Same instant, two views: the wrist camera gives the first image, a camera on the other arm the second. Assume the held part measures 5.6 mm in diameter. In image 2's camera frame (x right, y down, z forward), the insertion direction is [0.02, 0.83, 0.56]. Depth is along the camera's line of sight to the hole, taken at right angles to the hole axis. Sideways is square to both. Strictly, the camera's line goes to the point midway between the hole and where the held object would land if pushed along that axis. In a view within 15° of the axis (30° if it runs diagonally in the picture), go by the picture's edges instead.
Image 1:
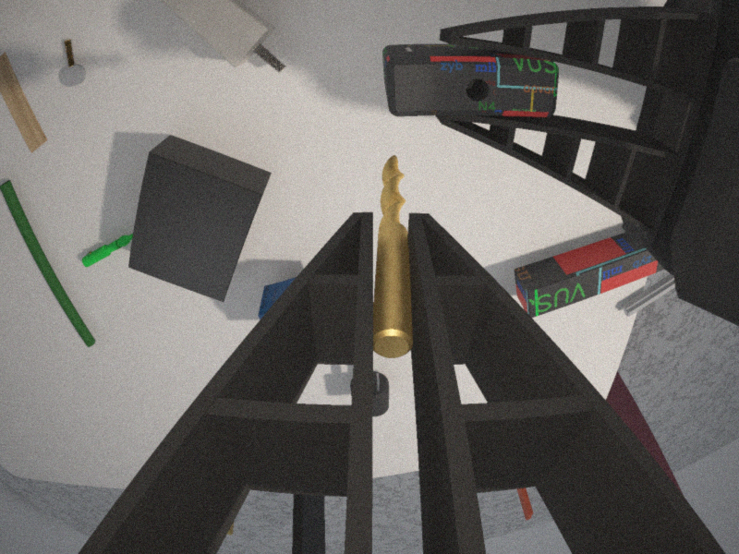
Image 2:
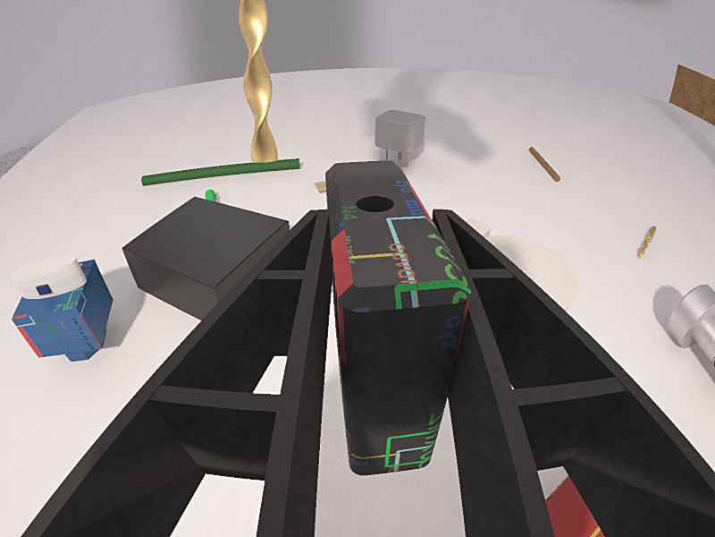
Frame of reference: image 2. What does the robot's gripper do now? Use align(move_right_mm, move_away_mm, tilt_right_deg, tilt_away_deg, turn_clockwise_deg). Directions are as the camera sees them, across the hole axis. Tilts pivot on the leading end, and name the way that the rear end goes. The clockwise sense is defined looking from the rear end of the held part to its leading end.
align(18.9, -22.7, 0, -3, 0)
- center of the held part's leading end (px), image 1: (393, 164)
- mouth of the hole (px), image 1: (477, 90)
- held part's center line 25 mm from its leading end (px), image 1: (393, 208)
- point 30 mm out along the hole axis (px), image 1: (515, 122)
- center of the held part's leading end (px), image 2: (264, 160)
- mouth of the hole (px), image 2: (375, 203)
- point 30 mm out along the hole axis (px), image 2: (374, 3)
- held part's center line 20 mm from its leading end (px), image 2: (256, 63)
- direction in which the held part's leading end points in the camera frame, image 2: [0.02, 0.85, 0.53]
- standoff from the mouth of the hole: 0.12 cm
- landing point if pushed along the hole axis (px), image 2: (265, 166)
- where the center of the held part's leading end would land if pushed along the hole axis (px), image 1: (393, 163)
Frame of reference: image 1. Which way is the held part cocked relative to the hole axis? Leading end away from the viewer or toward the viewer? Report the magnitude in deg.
away, 1°
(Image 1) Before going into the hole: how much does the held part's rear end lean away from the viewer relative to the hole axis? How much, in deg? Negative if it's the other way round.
-1
